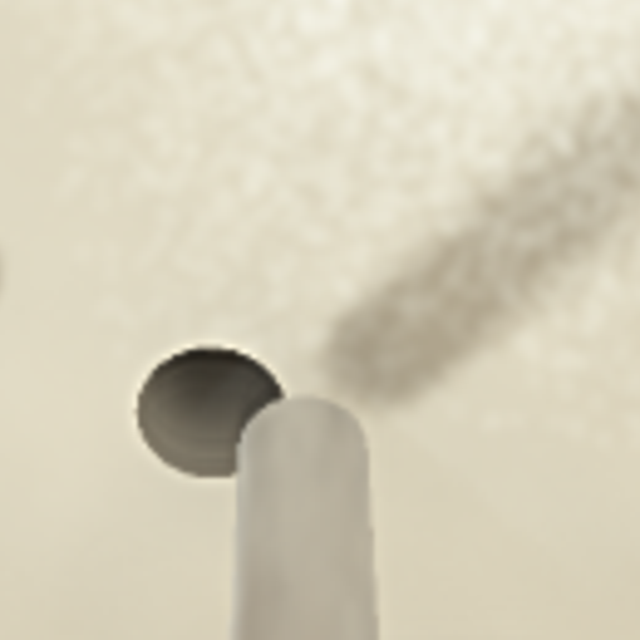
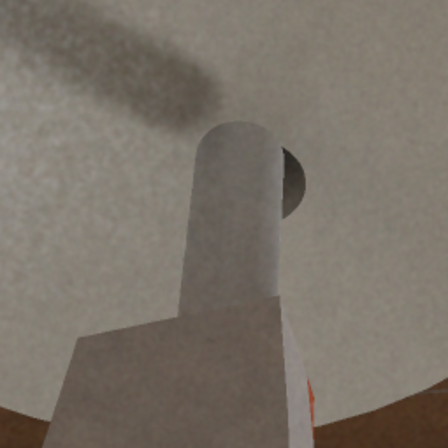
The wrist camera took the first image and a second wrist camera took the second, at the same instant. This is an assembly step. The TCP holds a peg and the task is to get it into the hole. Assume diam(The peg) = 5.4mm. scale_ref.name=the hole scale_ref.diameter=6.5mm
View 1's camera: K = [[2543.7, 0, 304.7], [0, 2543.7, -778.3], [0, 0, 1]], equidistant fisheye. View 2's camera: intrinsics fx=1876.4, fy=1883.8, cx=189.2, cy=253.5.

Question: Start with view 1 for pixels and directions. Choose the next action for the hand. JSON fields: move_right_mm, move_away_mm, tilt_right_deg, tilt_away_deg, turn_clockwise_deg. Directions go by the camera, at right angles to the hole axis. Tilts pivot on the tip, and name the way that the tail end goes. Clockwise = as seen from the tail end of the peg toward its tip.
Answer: {"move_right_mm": -4.0, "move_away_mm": -0.1, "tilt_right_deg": 0, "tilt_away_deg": 0, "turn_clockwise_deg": 0}
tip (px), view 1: [303, 452]
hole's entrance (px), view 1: [211, 413]
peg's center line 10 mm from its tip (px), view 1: [303, 562]
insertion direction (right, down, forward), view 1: [0.00, 0.03, 1.00]
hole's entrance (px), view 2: [254, 183]
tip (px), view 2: [239, 159]
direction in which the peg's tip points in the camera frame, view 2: [0.06, -0.57, 0.82]
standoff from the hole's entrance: 3.3 mm
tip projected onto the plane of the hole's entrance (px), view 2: [241, 131]
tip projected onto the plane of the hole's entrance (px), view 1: [303, 419]
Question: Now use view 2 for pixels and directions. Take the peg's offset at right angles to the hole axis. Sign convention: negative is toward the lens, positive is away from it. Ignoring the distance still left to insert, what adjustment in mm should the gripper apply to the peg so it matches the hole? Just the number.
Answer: 3.8
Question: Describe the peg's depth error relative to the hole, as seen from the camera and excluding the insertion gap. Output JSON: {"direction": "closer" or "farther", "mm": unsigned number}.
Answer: {"direction": "closer", "mm": 3.8}
